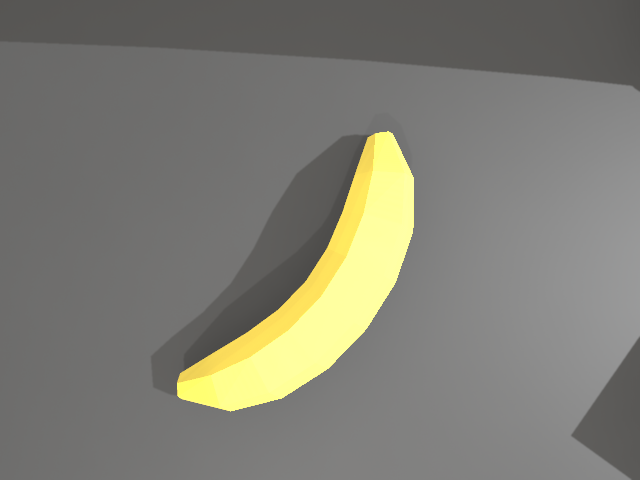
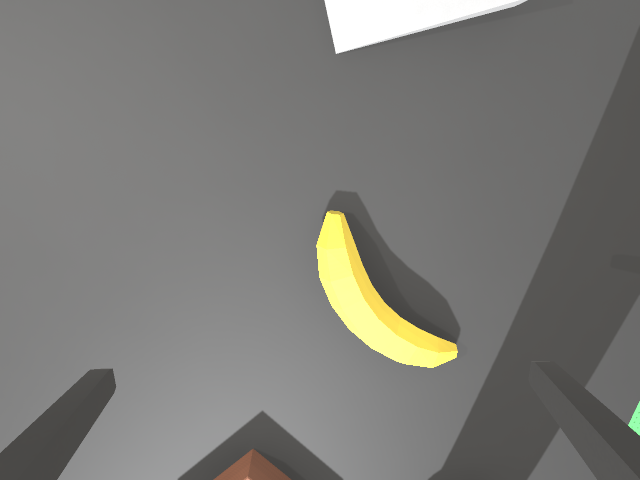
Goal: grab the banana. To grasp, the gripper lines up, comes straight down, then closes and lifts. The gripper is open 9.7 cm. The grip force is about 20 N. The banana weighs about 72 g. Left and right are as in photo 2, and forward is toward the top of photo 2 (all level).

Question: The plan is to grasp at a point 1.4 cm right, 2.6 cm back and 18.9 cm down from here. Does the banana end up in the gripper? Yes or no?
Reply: Yes
